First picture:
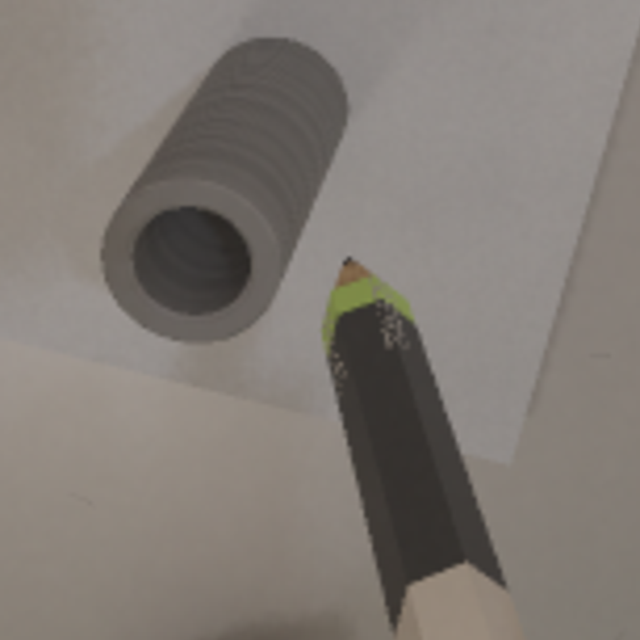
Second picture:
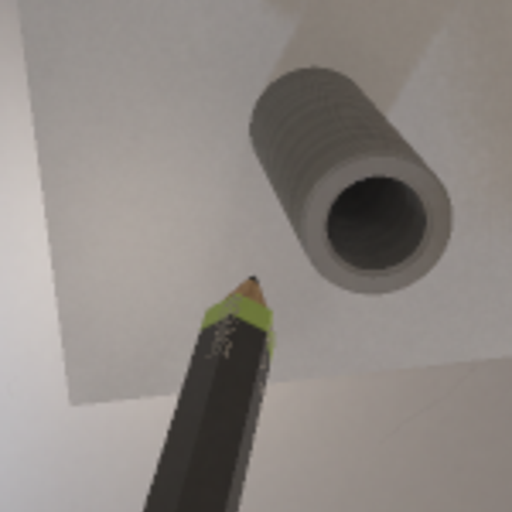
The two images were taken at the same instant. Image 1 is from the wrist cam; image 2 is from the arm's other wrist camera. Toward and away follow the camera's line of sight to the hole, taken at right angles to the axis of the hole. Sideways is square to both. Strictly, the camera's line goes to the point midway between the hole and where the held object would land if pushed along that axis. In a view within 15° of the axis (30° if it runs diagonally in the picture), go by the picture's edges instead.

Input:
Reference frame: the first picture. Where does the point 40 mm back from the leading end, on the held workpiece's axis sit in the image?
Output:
(430, 541)
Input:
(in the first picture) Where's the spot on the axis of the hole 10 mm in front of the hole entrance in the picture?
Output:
(158, 322)
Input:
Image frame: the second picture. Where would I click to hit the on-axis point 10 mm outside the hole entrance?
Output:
(402, 262)
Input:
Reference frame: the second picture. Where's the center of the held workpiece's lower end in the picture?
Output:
(253, 278)
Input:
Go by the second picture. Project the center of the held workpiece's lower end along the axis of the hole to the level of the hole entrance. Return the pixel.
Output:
(253, 277)
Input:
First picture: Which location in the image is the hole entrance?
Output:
(190, 264)
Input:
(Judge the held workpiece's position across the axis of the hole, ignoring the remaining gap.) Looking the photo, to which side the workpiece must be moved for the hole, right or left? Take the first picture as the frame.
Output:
Left
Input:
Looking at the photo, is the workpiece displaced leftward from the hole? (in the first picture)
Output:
No
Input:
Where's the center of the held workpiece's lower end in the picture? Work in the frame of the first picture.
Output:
(348, 261)
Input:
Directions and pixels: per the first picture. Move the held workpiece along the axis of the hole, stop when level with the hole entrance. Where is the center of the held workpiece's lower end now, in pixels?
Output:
(349, 260)
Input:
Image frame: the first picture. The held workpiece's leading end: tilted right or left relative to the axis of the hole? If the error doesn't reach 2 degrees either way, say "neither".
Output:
left
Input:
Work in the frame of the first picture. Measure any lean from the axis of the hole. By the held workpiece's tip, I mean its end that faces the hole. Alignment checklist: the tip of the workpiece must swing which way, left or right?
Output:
right
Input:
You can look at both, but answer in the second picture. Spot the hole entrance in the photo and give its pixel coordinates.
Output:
(377, 225)
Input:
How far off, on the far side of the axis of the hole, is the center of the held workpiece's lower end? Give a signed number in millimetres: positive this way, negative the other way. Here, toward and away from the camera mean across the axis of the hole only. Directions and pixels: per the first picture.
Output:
-5.9
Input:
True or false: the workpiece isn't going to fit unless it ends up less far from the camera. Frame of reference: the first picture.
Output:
False
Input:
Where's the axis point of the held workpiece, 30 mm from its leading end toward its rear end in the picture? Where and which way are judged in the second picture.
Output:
(208, 448)
